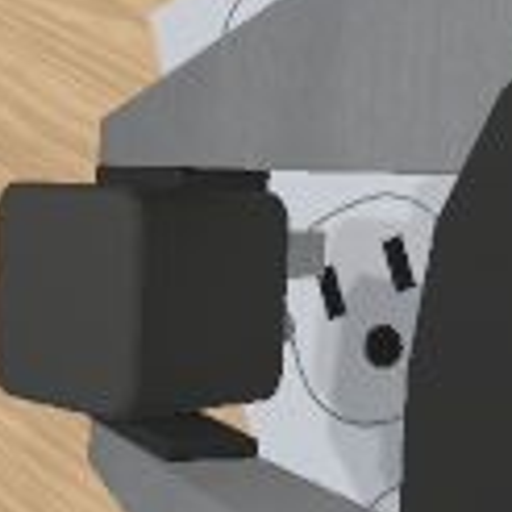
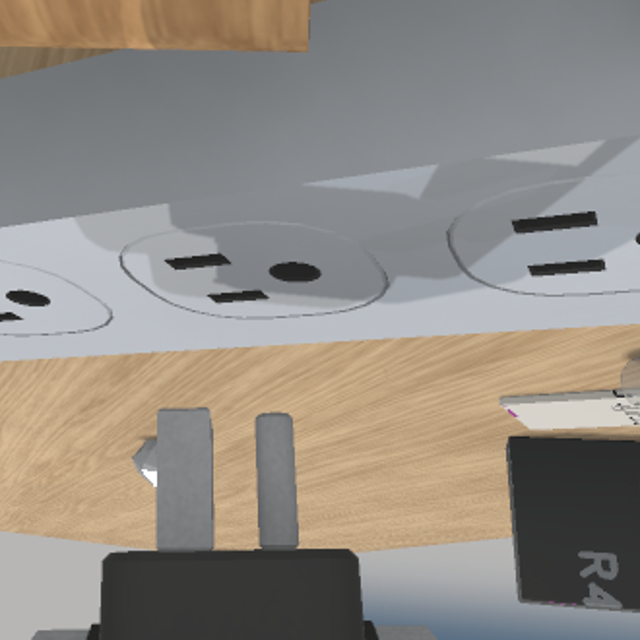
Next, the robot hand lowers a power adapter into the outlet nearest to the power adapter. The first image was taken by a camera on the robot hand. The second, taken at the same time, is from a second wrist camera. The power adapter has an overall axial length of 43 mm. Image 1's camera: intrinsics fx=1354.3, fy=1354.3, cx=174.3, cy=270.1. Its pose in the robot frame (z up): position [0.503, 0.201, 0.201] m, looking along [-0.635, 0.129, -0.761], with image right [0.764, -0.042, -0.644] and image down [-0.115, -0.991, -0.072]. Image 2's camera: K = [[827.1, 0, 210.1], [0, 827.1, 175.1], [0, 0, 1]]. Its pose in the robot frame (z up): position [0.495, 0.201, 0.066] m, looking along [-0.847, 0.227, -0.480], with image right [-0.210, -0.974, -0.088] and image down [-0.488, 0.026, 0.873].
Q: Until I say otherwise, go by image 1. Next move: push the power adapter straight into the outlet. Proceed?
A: Not yet. Swing the power adapter's back end 5.6° toward the top of the picture and 5.0° to the near side, pivoting on its tip. Roll it 24.9° counterclockwise, as seen from its back end. Move the power adapter 2.1 mm toward the bottom of the picture and 3.9 mm to the near side. Then guide it straight in.
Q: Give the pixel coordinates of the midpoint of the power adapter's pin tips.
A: [286, 286]
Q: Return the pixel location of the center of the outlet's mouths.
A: [372, 309]
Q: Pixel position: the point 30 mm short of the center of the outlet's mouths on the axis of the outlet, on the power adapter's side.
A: [254, 298]
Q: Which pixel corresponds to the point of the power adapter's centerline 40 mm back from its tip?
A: [74, 295]
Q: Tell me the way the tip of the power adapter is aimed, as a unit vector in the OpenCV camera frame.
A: [0.71, -0.02, 0.70]
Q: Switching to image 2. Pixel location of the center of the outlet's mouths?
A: [253, 276]
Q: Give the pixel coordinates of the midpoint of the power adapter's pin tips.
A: [227, 415]
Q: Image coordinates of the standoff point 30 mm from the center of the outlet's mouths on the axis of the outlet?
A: [236, 519]
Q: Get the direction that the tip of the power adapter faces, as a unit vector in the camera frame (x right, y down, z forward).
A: [-0.01, -0.91, 0.41]
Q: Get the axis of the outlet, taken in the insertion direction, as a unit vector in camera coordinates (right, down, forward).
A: [0.09, -0.87, 0.48]
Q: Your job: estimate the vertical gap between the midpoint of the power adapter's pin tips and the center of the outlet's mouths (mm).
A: 17.4 mm
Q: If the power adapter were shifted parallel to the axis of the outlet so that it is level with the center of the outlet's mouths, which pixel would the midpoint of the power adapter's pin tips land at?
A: [237, 286]
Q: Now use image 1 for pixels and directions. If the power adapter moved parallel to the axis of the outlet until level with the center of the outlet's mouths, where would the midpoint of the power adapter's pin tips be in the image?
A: [352, 293]
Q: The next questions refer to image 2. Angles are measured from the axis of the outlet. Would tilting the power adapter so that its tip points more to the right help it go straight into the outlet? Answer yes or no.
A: yes
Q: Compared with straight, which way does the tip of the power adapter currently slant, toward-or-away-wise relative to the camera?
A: Toward the camera
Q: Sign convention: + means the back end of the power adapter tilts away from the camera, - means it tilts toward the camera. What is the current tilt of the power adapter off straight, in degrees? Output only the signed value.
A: +4.9
